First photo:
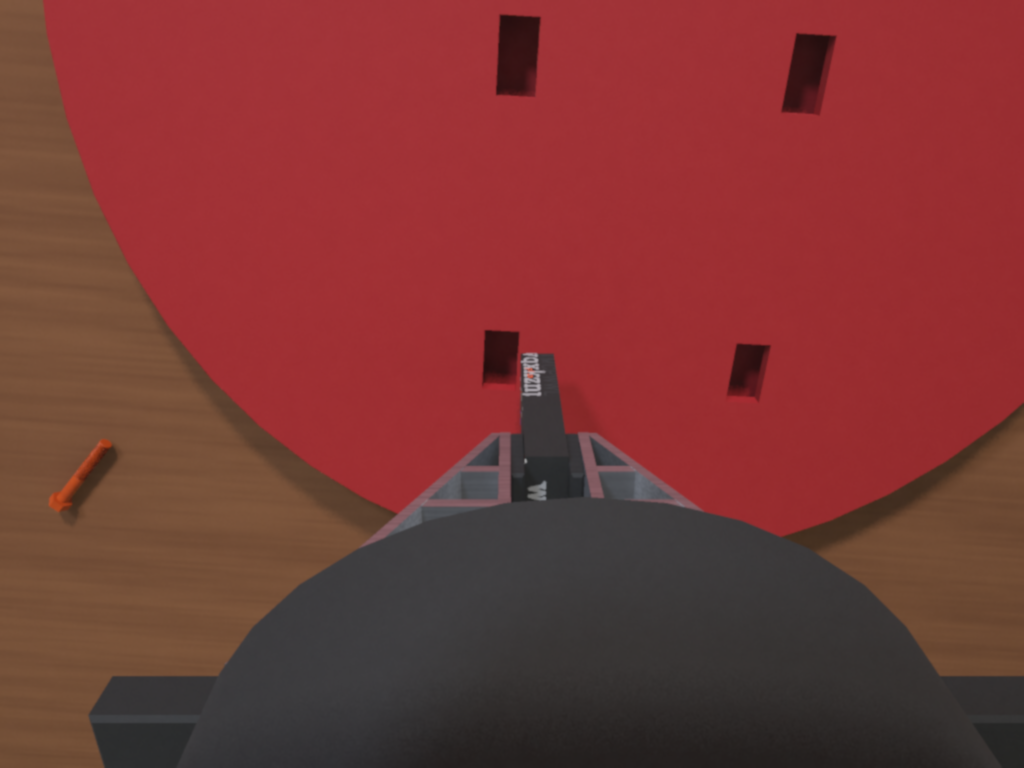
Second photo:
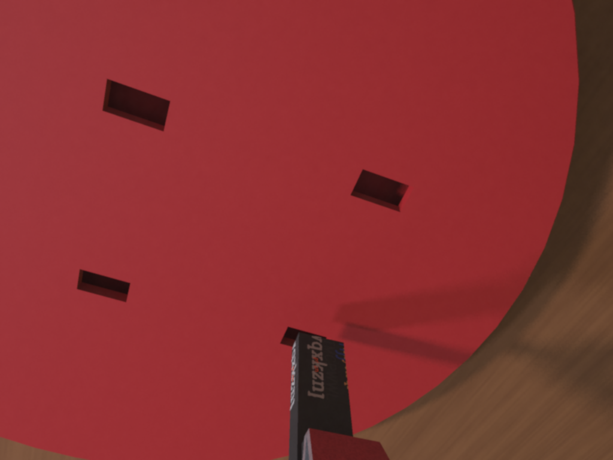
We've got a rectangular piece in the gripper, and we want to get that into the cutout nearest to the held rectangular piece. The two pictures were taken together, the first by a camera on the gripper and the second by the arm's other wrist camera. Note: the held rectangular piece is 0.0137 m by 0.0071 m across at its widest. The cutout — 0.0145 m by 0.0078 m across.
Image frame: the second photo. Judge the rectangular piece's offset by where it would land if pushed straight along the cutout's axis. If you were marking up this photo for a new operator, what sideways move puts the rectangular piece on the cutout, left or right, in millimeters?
Left, 4 mm
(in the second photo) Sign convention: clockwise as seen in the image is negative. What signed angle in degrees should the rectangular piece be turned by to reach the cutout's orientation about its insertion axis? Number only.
-3
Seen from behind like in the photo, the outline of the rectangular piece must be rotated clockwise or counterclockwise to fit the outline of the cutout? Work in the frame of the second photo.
clockwise
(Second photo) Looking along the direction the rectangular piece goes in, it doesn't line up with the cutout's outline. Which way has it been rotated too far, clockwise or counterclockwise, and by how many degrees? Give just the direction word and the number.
counterclockwise 3
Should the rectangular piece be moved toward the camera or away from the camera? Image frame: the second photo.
away from the camera
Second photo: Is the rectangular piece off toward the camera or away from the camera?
toward the camera
